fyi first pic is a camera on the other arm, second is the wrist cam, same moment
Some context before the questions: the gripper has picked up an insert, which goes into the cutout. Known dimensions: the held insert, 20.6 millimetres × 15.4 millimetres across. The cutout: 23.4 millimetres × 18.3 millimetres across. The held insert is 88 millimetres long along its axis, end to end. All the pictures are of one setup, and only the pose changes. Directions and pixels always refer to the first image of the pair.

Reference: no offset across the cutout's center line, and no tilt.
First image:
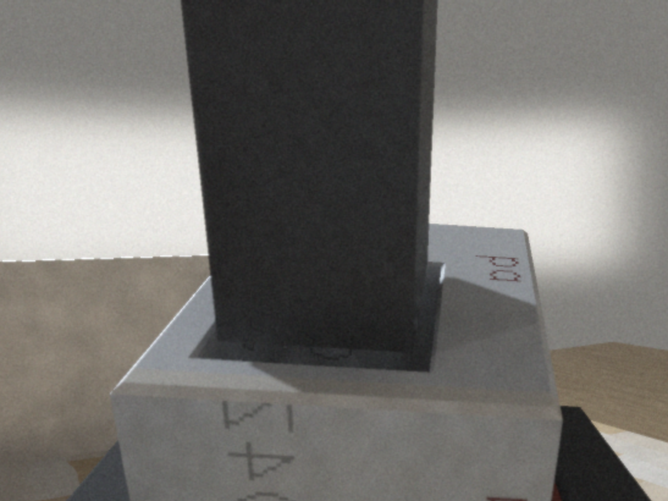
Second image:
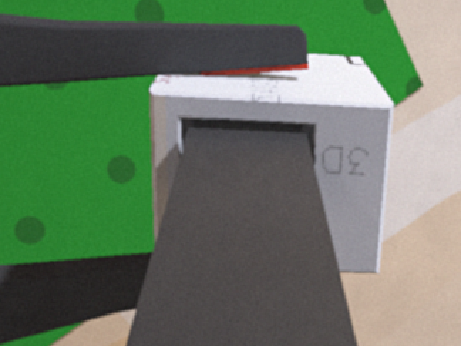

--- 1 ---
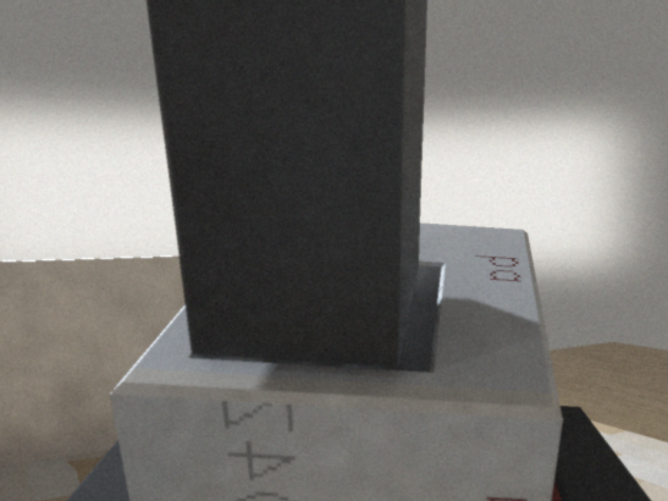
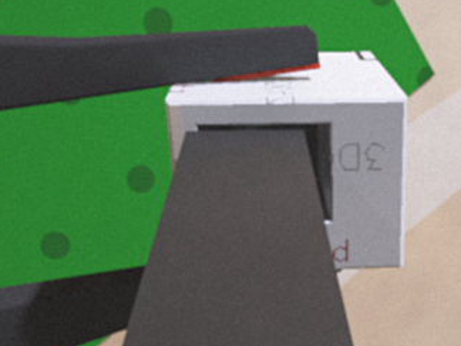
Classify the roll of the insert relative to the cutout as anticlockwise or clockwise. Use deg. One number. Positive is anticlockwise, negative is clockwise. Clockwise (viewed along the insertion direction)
-0.4

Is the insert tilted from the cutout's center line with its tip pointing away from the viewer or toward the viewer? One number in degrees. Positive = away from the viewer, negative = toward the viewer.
0.0

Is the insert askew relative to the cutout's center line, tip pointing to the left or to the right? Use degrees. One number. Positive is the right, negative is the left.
0.0
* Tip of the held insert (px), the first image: [321, 305]
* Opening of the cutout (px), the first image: [336, 302]
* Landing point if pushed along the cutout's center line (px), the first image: [321, 318]

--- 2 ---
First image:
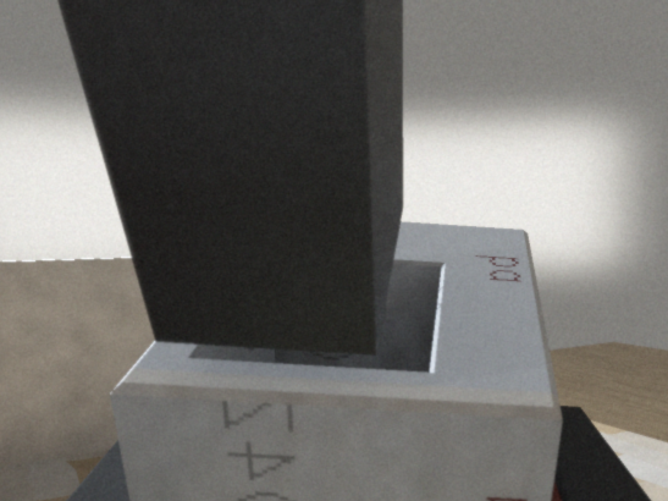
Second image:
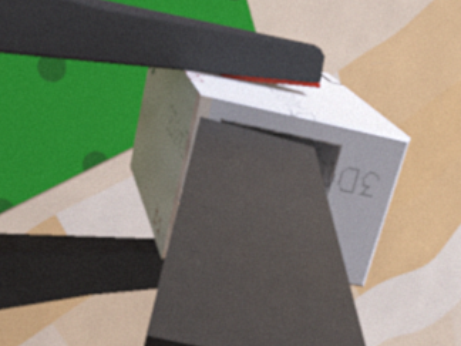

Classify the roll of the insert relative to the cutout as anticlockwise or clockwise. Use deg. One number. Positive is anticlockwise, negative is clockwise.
-0.3

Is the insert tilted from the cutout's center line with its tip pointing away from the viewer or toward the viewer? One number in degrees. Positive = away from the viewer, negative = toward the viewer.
12.9

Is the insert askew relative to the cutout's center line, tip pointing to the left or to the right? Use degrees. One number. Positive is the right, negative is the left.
2.7
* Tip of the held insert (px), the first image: [295, 266]
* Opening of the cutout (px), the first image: [336, 302]
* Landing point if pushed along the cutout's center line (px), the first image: [298, 331]
